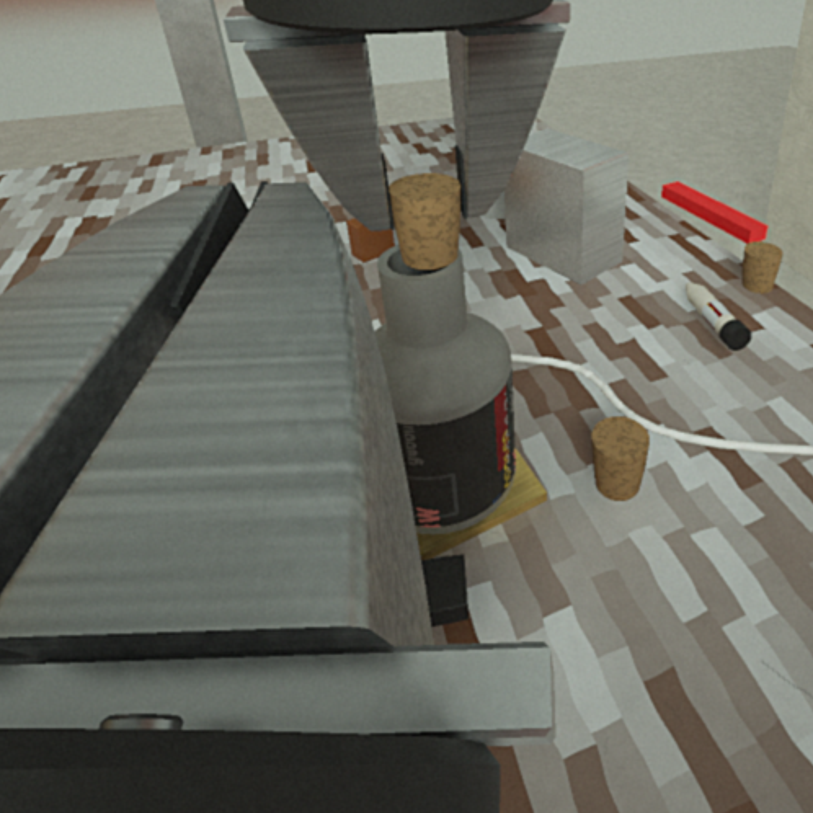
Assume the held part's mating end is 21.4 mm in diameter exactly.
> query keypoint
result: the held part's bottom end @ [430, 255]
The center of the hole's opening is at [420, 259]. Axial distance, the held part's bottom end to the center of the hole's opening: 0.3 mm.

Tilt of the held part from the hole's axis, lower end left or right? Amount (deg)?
Left, 1 deg
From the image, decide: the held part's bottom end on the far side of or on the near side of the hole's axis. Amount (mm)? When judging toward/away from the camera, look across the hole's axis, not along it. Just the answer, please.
Far side, 0.9 mm
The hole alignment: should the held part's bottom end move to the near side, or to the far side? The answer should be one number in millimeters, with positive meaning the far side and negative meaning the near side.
-0.9
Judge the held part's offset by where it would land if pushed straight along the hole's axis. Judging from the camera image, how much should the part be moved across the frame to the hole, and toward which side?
3.4 mm toward the left
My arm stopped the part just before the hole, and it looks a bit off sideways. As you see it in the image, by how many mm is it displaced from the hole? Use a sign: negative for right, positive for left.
-3.4 mm
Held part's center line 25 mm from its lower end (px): [424, 186]
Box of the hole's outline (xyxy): [387, 243, 453, 275]
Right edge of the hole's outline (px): [452, 255]
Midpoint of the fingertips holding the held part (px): [428, 218]
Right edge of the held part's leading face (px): [457, 253]
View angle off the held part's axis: 61 deg
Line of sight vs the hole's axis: 61 deg
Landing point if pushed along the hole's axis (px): [430, 256]
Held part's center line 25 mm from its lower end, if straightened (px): [423, 187]
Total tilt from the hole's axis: 1 deg
